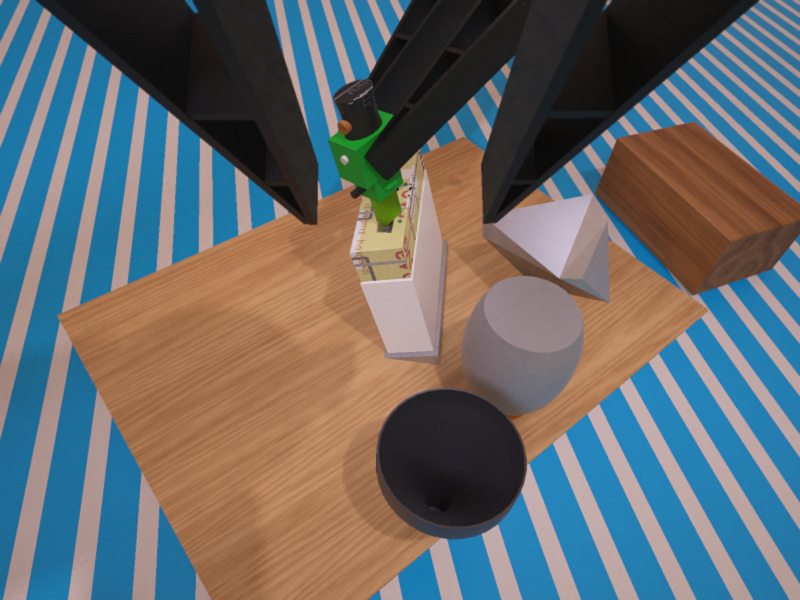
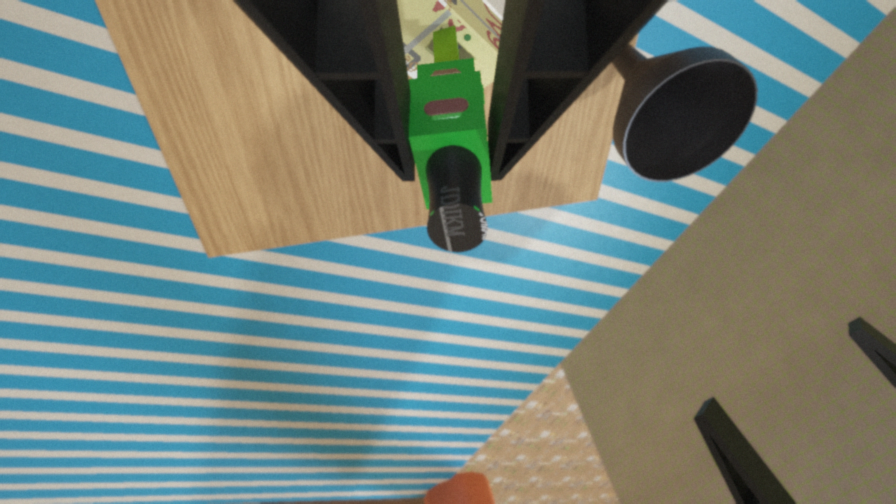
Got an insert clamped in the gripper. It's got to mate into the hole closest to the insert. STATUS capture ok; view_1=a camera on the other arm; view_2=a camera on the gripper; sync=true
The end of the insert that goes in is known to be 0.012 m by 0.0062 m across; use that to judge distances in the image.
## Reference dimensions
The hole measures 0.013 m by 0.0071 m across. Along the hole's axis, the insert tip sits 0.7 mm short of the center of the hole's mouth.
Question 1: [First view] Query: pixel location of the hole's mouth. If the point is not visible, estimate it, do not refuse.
(385, 223)
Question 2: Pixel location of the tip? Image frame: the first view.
(388, 217)
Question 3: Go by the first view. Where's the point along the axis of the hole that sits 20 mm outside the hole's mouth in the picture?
(374, 188)
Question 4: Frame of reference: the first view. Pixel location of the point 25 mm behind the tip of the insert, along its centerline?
(376, 173)
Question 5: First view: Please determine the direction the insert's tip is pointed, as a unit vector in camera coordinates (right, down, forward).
[0.20, 0.65, 0.73]
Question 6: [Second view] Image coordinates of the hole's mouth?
(449, 52)
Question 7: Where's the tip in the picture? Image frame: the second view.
(446, 44)
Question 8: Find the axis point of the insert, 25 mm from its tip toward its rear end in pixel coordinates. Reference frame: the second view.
(450, 107)
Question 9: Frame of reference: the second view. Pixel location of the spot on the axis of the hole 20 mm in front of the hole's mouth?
(450, 101)
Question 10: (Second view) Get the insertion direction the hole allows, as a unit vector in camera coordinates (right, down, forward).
[-0.02, -0.84, 0.55]
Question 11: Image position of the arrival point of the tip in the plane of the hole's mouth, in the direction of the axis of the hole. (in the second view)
(446, 43)
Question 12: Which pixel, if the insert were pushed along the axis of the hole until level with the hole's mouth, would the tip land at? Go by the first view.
(388, 218)
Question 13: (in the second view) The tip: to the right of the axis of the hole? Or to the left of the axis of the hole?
Left
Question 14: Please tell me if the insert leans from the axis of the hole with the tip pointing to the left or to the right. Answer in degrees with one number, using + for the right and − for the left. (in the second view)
-1
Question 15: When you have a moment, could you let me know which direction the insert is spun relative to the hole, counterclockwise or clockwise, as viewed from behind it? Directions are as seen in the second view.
Clockwise
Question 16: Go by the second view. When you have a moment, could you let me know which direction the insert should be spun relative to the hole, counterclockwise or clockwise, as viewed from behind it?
Counterclockwise
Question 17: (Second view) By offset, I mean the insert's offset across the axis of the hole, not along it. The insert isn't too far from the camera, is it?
No, it isn't.
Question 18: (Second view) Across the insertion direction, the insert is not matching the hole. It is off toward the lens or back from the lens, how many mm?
Toward the lens, 3 mm.
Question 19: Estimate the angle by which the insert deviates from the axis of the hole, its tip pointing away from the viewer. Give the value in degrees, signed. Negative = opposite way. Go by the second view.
1
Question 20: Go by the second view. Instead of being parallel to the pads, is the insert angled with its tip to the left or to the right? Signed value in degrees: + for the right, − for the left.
-2
